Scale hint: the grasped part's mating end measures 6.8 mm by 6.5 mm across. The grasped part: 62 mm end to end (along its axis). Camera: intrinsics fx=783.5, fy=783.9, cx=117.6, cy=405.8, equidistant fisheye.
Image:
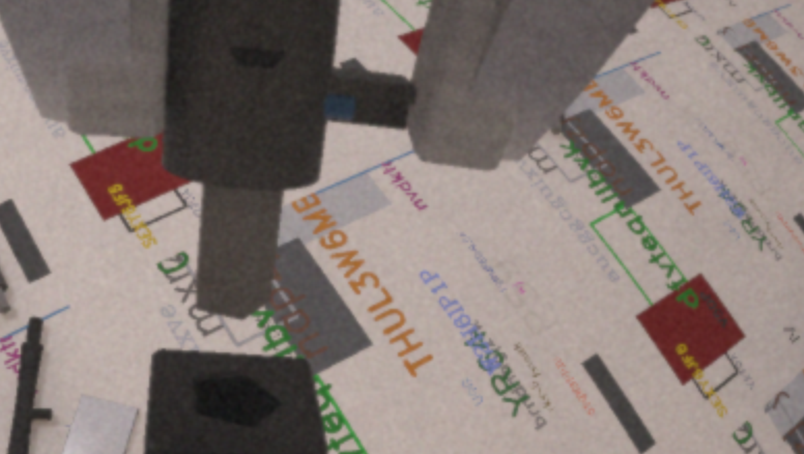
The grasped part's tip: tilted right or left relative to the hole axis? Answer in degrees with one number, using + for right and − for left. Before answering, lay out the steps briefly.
Tip at (228,300)
20 mm back along its center line: (249,70)
If it were straight, that would be at (249,70)
The difference has a component of 0.0 px left
At about 13.34 px/mm, that's 0.0 / 13.34 = 0.0 mm
Its tail end leans asin(0.0 / 20) = 0° that way
Answer: 0
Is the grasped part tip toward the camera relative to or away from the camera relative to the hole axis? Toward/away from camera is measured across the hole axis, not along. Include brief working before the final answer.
Tip at (228,300), hole at (235,396)
Gap along the axis ≈ 7.2 mm
Pushed straight in, it lands at (221,370)
Its miss has a component of 24.0 px away from the camera
Scale that way ≈ 6.39 px/mm
Offset = 24.0 / 6.39 = 3.8 mm
Answer: Away
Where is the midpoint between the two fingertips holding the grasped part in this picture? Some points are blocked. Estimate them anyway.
(288,123)
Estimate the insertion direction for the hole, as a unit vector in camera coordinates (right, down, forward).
[-0.02, 0.80, 0.60]
